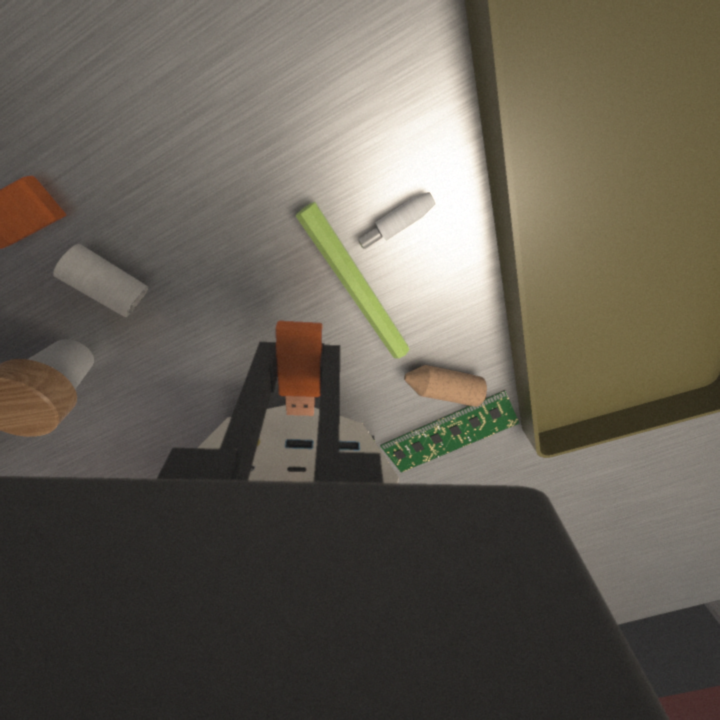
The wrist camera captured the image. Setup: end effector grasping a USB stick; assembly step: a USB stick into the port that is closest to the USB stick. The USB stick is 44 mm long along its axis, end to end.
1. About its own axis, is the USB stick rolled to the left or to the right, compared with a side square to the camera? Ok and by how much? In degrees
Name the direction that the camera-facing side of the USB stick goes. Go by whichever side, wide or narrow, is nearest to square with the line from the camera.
left, 6 deg
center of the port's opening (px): [299, 444]
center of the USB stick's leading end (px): [300, 412]
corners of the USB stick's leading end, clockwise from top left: [287, 408], [314, 409], [313, 416], [286, 415]
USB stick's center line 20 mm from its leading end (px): [299, 376]
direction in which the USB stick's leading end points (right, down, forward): [-0.08, 0.83, 0.55]
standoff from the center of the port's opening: 21 mm
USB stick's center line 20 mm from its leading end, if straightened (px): [301, 376]
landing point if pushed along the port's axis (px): [299, 445]
